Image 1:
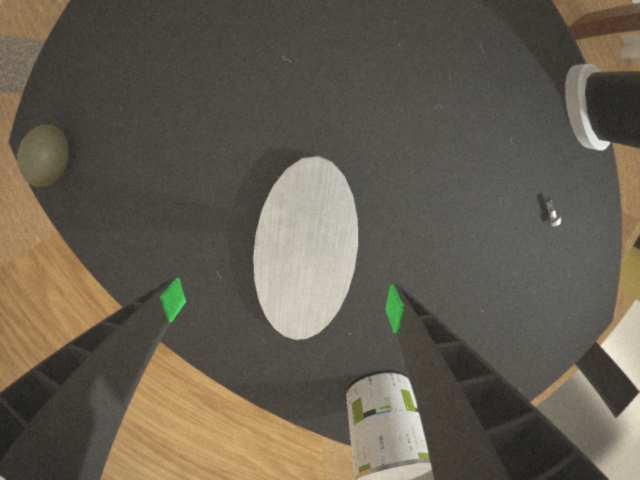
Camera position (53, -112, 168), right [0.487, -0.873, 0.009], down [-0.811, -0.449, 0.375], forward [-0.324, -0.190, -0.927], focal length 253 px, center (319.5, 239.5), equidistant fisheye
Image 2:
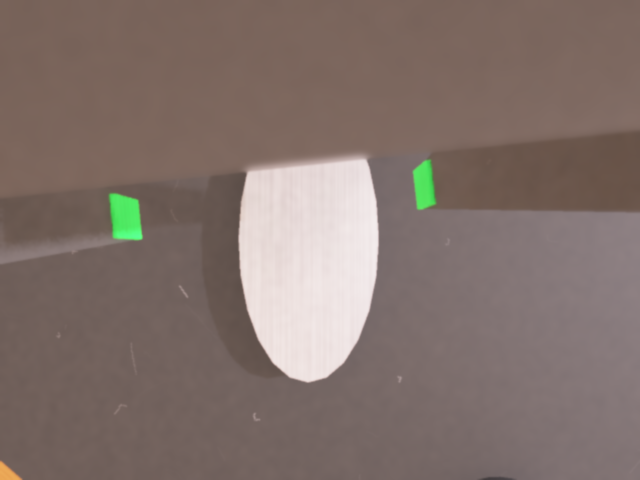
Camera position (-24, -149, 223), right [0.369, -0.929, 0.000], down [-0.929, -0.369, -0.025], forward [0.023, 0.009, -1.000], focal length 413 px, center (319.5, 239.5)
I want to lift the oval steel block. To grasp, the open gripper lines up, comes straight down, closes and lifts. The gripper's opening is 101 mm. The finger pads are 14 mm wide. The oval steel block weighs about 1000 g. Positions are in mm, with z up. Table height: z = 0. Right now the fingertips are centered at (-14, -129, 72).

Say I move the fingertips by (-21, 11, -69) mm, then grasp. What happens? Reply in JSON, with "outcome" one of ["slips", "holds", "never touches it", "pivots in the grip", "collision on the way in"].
{"outcome": "collision on the way in"}

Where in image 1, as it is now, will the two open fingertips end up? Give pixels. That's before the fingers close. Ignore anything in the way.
(204, 254) and (336, 258)

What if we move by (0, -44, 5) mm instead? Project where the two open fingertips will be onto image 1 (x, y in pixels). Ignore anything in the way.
(258, 334) and (449, 329)

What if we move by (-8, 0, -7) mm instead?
(185, 293) and (375, 300)

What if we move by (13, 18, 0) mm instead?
(158, 253) and (372, 259)

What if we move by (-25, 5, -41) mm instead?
(195, 280) and (343, 286)

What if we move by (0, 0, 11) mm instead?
(173, 302) and (392, 311)

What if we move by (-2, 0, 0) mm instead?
(182, 293) and (384, 300)

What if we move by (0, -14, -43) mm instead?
(231, 263) and (388, 267)

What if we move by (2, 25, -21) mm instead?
(164, 247) and (341, 252)
